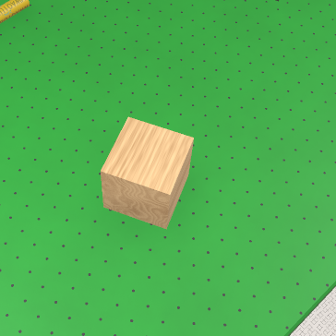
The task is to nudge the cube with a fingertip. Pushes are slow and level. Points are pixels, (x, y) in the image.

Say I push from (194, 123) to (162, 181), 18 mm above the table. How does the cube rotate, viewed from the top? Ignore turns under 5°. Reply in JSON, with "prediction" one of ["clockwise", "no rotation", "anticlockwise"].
{"prediction": "clockwise"}
